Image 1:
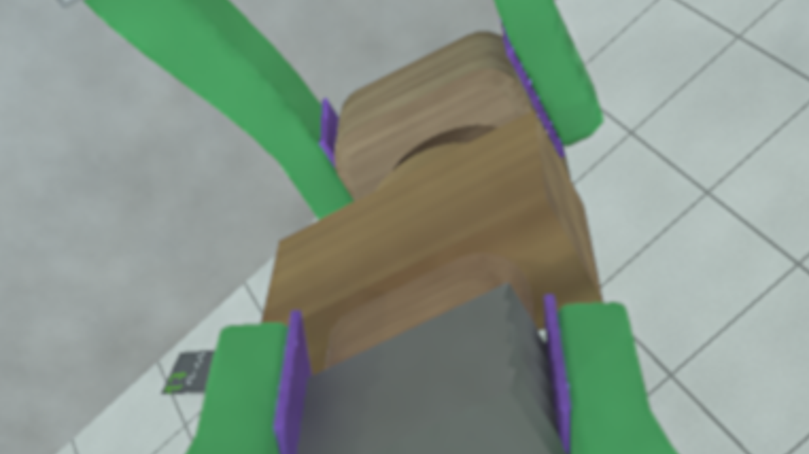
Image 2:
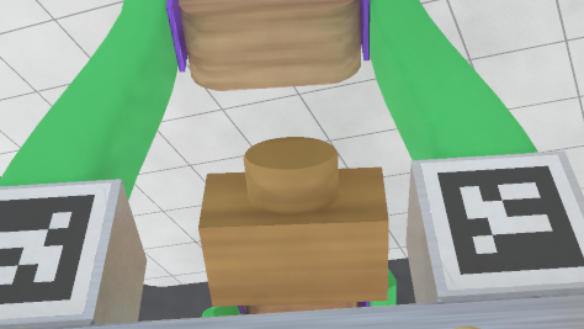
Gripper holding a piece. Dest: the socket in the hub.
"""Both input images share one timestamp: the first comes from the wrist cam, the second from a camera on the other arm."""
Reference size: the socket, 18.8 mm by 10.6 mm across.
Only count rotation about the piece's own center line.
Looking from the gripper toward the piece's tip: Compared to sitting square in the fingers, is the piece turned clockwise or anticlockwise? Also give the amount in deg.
Anticlockwise, 25°
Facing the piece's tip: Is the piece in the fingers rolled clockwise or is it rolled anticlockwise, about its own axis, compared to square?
Clockwise
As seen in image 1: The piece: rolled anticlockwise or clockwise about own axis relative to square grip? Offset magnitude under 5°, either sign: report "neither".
Anticlockwise
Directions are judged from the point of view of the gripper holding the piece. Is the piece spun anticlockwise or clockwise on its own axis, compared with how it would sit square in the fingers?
Anticlockwise
